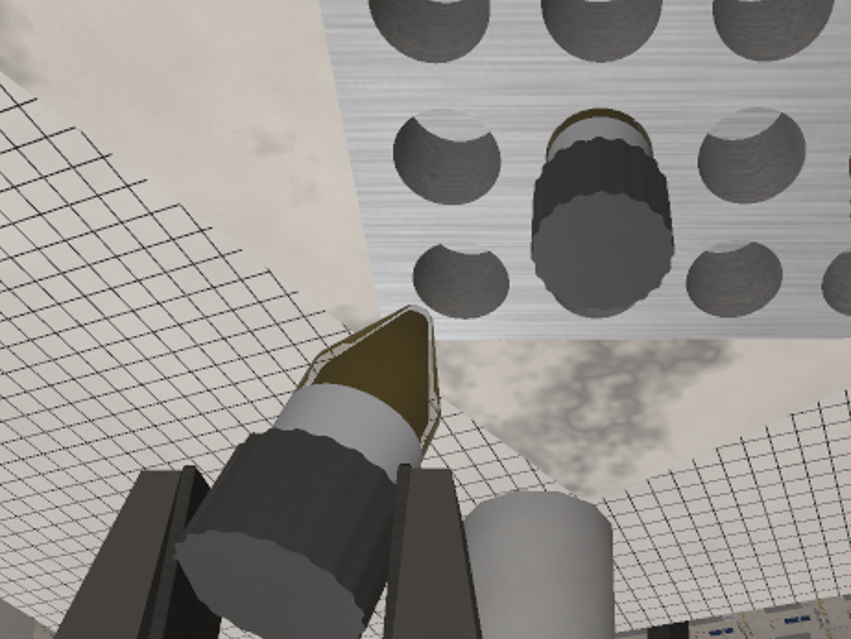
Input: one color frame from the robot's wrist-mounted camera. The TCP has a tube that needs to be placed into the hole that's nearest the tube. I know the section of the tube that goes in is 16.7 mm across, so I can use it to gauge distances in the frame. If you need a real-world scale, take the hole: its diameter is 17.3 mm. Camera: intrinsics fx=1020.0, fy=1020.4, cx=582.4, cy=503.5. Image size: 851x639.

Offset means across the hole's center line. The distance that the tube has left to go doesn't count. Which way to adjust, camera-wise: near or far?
Far.

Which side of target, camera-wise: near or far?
Near.

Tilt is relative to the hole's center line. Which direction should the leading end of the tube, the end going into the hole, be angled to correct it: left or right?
left

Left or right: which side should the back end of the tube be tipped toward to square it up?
Right

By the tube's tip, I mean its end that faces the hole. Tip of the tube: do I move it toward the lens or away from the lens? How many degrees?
Away from the lens, 4°

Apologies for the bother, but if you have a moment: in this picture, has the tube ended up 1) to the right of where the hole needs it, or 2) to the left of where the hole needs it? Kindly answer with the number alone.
2
